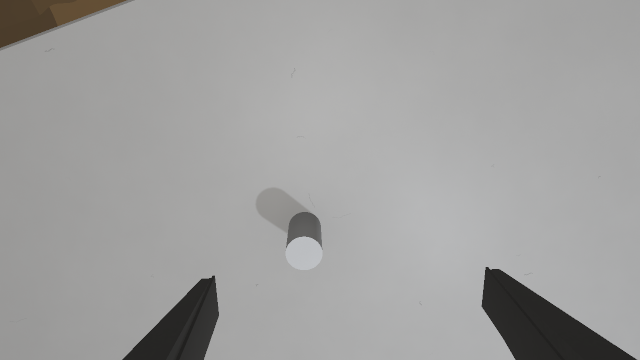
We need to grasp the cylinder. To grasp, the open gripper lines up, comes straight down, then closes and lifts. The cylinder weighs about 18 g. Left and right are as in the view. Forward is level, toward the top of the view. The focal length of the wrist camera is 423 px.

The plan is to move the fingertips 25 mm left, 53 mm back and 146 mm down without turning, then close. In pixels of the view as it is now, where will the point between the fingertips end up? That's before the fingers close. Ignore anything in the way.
[290, 242]

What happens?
It's held firmly, and lifts cleanly.

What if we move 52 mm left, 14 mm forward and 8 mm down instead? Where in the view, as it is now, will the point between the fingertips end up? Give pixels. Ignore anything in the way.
[174, 237]

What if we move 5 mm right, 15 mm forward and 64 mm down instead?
[348, 179]

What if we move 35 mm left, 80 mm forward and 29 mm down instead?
[230, 8]

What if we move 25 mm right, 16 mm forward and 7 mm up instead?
[447, 251]

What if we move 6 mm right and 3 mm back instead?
[372, 300]

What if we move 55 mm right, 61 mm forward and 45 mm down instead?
[496, 70]

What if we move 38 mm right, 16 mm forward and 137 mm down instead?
[394, 141]

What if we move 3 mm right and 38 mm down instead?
[350, 236]
